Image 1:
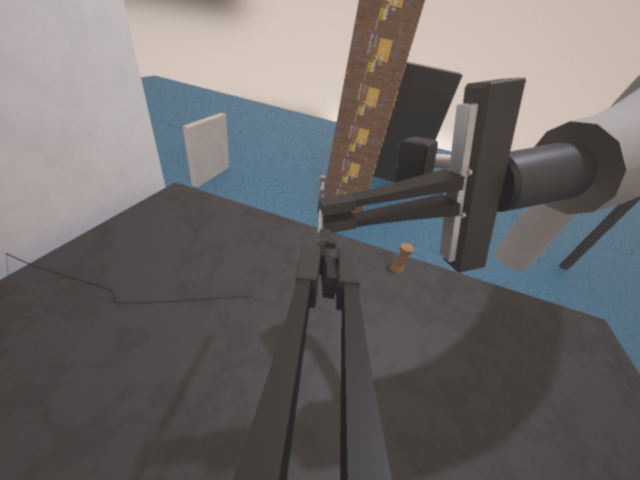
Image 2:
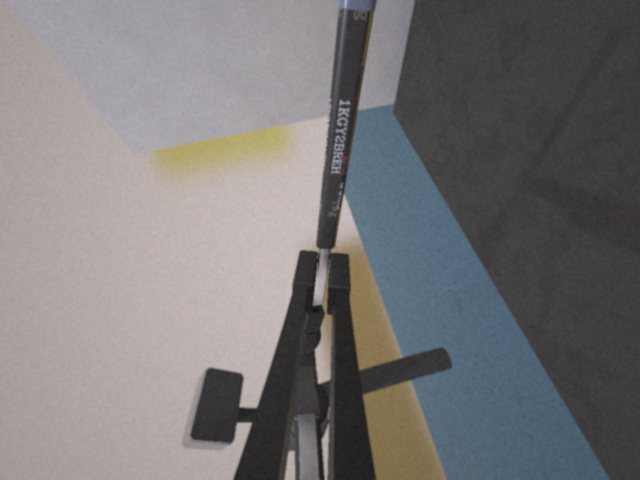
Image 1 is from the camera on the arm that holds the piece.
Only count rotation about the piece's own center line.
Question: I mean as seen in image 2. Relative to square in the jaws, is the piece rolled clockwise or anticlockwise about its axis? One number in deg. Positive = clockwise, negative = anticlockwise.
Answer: -8.9
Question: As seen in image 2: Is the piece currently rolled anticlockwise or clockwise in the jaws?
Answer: Anticlockwise
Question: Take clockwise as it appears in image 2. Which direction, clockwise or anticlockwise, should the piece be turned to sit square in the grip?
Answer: Clockwise
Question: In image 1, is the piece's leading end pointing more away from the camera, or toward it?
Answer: Away
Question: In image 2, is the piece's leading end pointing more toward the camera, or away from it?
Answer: Toward
